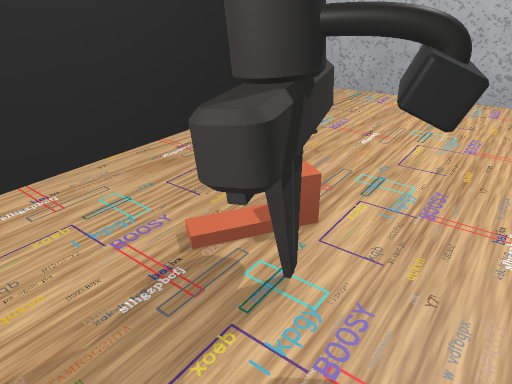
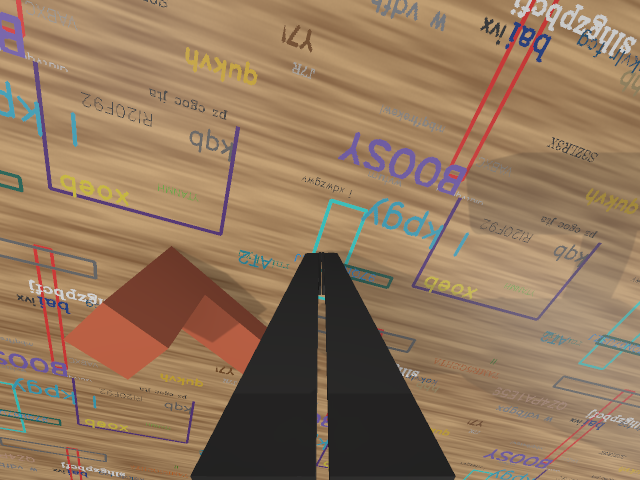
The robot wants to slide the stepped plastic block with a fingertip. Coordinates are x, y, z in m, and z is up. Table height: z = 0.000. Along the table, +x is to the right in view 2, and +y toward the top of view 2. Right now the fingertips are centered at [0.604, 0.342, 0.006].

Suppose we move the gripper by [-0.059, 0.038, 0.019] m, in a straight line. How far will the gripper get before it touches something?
All the way

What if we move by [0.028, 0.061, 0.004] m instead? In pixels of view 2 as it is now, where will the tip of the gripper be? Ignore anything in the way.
[398, 113]

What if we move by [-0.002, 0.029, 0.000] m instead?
[317, 196]
